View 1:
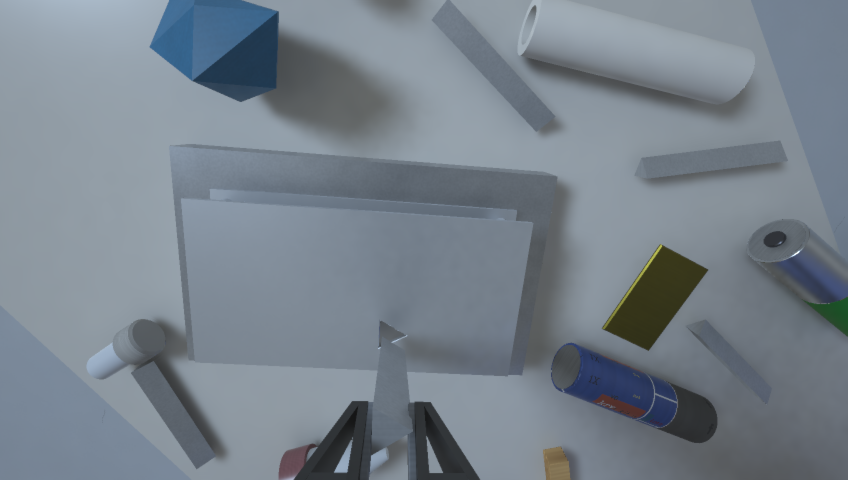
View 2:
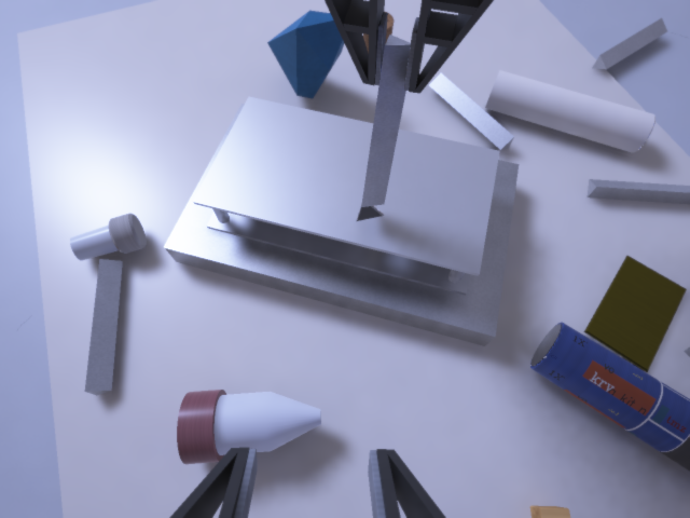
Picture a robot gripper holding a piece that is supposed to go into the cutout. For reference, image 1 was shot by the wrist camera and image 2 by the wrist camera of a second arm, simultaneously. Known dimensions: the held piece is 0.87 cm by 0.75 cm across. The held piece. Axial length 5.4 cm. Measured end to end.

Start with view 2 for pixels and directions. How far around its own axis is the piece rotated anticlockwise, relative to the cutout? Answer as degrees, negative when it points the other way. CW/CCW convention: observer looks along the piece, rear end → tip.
2

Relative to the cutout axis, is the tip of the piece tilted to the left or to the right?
left

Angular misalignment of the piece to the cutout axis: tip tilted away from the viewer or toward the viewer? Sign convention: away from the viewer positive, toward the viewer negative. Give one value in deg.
-17

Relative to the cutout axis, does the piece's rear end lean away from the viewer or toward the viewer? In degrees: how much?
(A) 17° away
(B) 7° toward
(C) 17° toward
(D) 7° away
A

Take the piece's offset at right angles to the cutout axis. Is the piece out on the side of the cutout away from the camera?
No

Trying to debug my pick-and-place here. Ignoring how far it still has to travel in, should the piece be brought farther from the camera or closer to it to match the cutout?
Farther
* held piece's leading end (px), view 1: (389, 350)
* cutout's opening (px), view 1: (388, 334)
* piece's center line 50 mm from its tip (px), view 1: (386, 420)
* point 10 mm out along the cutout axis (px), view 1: (387, 351)
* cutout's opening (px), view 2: (368, 211)
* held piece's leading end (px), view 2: (370, 201)
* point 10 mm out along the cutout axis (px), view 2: (369, 195)
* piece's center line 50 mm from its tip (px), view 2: (393, 58)
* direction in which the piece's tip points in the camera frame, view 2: [-0.08, 0.69, 0.72]
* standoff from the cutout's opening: 8 mm
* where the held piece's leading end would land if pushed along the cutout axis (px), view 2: (369, 213)
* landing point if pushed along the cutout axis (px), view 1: (390, 337)

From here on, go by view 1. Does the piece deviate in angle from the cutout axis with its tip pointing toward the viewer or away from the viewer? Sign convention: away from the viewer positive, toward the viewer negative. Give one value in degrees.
18
